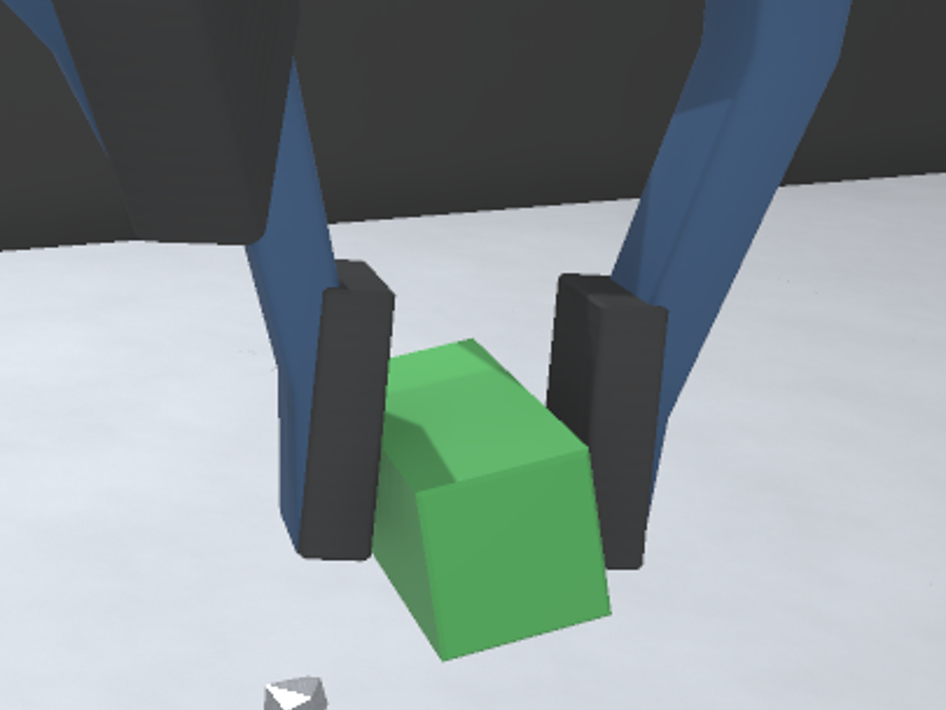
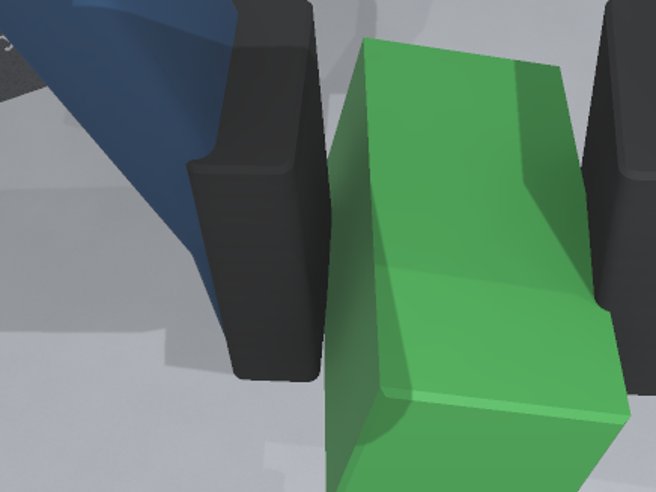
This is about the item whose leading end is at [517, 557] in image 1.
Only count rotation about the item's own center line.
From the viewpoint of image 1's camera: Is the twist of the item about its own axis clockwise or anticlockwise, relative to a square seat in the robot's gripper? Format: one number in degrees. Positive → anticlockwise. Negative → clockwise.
15
